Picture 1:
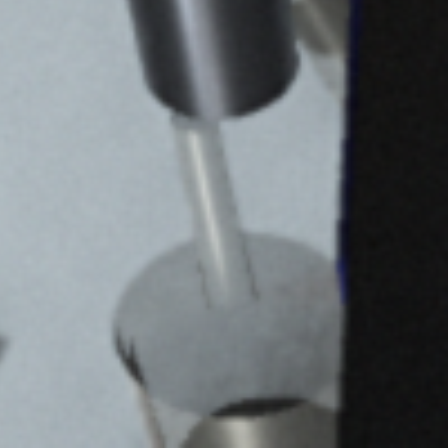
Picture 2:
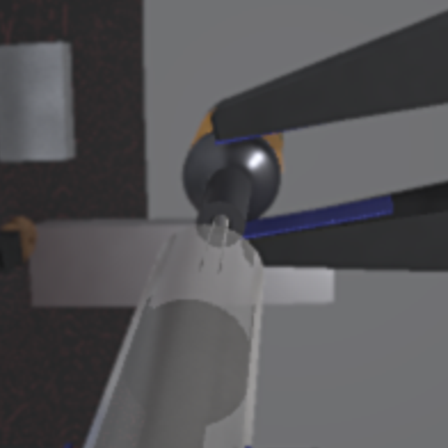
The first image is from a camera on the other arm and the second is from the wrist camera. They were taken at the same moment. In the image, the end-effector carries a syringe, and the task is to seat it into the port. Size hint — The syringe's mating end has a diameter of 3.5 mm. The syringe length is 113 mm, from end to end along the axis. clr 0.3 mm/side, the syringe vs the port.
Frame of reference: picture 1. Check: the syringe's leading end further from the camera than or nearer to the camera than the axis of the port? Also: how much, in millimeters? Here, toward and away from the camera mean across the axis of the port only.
0 mm
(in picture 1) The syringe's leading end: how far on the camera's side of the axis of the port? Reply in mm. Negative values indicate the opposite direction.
0
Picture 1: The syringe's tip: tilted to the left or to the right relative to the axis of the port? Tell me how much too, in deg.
0 degrees
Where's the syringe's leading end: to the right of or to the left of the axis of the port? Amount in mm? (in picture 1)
2 mm left
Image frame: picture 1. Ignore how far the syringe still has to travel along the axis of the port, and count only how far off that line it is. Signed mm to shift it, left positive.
-2 mm
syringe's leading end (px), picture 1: (193, 116)
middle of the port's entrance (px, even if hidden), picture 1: (220, 64)
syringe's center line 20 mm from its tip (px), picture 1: (231, 294)
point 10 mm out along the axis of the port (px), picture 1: (239, 165)
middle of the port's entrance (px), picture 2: (220, 224)
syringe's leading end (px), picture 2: (221, 221)
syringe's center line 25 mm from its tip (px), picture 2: (207, 279)
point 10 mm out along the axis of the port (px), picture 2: (215, 245)
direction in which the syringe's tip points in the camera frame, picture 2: [0.00, -0.28, 0.96]
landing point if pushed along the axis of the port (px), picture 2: (222, 214)
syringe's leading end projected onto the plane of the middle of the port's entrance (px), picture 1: (185, 75)
